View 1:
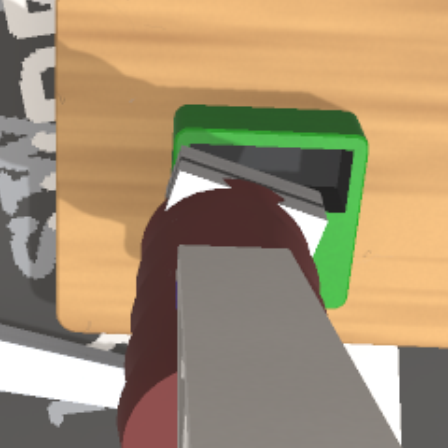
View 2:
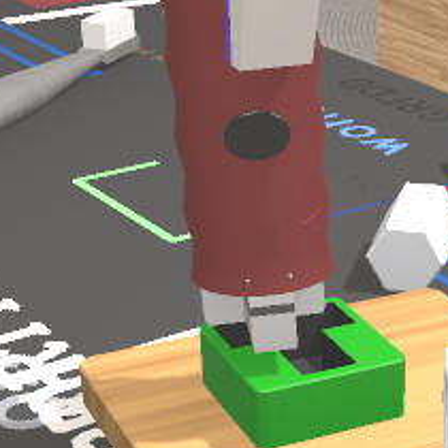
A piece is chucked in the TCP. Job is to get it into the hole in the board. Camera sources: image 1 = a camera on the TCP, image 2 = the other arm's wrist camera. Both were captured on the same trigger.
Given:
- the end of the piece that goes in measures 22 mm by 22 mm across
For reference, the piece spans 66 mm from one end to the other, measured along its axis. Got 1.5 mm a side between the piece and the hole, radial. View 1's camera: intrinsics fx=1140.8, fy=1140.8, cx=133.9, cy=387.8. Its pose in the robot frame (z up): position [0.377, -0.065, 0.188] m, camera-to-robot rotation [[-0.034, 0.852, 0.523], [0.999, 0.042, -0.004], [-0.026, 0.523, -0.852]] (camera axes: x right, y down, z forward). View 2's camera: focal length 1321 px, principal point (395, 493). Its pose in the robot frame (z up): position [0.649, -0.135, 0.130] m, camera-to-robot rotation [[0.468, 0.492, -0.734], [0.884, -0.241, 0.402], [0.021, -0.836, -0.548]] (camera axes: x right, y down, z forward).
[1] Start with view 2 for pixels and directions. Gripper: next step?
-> Tilt the piece's back end 3.1° right and 2.2° closer to the camera, pivoting on its leading end. Turn it 16.2° counterclockwise, as seen from its back end. Move the piece 5.8 mm right and 2.4 mm farther from the camera. Then slide it straight in.
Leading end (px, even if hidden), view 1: (225, 231)
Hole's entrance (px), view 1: (264, 223)
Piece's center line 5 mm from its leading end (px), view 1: (226, 243)
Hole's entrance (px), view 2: (300, 340)
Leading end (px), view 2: (268, 326)
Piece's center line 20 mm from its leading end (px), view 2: (258, 220)
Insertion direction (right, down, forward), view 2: [-0.02, 0.84, 0.55]
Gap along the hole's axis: 4.0 mm
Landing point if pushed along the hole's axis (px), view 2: (269, 347)
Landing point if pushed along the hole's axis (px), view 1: (224, 221)
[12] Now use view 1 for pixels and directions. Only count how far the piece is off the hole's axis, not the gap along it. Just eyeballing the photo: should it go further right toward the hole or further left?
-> It should go further right.
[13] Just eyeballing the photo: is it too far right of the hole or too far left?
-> It's too far left.
